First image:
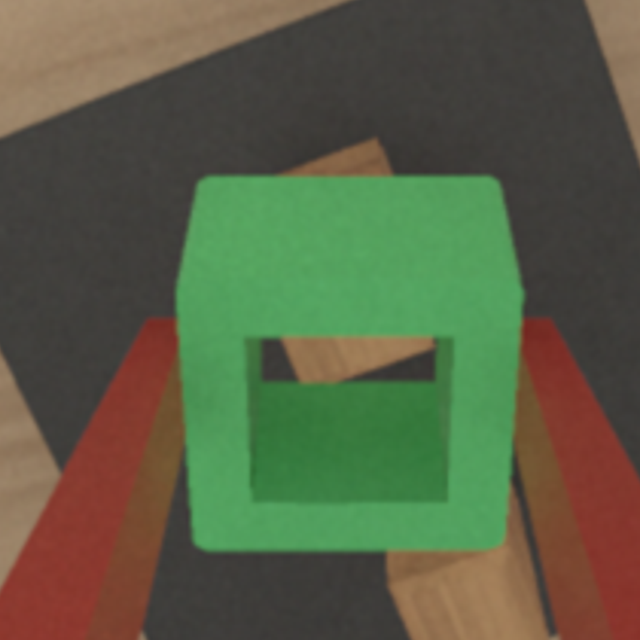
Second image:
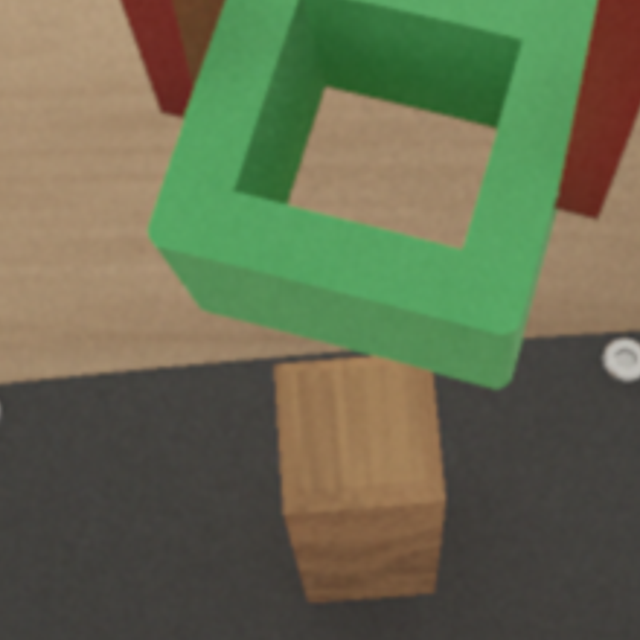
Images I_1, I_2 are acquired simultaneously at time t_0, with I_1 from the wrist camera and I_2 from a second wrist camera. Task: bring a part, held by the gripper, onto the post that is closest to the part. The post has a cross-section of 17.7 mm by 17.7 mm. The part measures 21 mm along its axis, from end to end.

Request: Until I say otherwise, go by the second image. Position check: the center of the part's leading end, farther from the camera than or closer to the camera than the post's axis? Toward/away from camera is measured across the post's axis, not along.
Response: Farther
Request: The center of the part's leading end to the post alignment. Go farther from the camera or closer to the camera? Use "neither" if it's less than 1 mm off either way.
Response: Closer
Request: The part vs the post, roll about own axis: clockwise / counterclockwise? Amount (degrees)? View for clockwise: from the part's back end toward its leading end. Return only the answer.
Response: 21.0° clockwise
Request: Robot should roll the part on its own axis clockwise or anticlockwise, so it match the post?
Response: anticlockwise
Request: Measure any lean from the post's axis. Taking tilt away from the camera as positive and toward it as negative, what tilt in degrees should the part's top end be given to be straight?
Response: +9.6°
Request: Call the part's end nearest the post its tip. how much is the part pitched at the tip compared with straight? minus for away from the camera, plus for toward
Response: -9.6°
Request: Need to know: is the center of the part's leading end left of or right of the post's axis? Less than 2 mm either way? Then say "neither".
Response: Right
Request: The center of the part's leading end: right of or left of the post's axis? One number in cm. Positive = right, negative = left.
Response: 0.43
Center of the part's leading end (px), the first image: (348, 307)
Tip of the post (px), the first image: (344, 315)
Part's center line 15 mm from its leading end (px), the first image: (349, 386)
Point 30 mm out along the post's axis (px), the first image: (344, 413)
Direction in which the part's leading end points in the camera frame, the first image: [0.00, -0.48, 0.88]
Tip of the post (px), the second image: (357, 425)
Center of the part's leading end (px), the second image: (392, 198)
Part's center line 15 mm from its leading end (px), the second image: (383, 140)
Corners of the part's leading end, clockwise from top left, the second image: (286, 23), (589, 96), (507, 392), (191, 309)
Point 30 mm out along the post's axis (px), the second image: (349, 314)
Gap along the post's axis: 3.06 cm
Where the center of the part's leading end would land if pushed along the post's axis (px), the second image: (393, 328)
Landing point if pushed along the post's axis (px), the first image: (348, 221)
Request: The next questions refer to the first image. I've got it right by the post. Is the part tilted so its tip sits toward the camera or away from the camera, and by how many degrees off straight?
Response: Tip toward the camera, 10.1°
